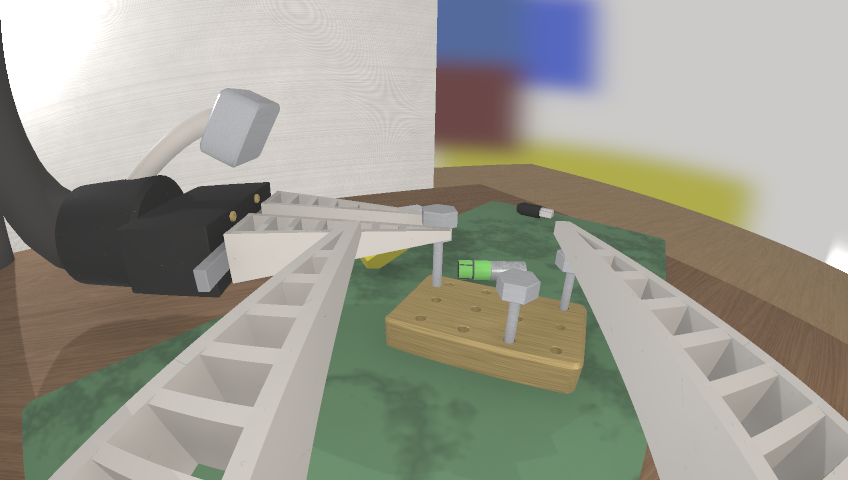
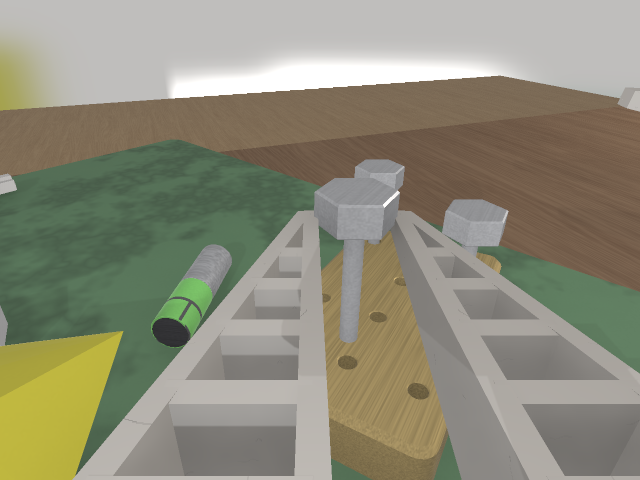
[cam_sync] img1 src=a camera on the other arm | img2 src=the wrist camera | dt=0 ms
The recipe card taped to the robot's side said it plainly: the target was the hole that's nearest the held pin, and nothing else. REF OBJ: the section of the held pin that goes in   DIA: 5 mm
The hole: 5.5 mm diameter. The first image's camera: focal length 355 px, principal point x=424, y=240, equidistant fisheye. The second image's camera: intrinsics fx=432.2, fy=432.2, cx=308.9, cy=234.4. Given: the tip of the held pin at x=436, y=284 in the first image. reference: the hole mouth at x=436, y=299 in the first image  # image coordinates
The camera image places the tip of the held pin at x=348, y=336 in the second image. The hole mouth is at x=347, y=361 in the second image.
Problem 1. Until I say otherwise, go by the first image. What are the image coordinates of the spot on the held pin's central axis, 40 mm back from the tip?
x=439, y=214

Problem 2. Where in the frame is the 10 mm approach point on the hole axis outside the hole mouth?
x=436, y=283

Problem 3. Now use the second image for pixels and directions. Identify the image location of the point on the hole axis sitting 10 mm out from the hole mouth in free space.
x=349, y=334

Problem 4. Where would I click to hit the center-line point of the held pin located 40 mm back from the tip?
x=356, y=203

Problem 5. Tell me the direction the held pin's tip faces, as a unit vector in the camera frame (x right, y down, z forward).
[0.00, 0.88, 0.47]

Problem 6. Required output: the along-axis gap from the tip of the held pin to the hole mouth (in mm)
9.3 mm

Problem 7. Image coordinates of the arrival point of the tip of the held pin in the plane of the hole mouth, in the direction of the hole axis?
x=346, y=361

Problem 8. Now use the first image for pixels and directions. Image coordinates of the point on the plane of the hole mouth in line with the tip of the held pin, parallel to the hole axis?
x=436, y=299

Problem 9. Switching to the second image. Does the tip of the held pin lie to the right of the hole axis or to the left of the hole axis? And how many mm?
left, 0.2 mm

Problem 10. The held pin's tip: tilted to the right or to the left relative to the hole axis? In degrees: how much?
0°
